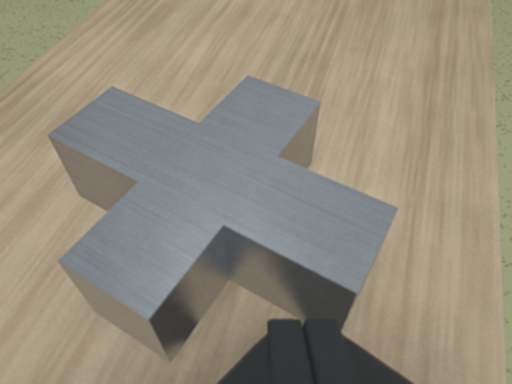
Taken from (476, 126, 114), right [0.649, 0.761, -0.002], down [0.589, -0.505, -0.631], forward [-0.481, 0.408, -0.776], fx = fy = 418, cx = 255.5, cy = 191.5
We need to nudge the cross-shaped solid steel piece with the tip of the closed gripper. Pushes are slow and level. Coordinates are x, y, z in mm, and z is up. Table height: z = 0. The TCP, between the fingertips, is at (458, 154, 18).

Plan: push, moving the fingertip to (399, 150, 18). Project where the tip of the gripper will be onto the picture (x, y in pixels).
(147, 202)

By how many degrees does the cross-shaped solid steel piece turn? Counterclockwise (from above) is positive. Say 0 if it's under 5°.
-30

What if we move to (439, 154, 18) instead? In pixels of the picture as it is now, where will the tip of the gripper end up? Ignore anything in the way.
(248, 289)

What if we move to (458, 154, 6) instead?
(297, 364)

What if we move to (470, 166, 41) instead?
(404, 315)

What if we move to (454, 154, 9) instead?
(287, 347)
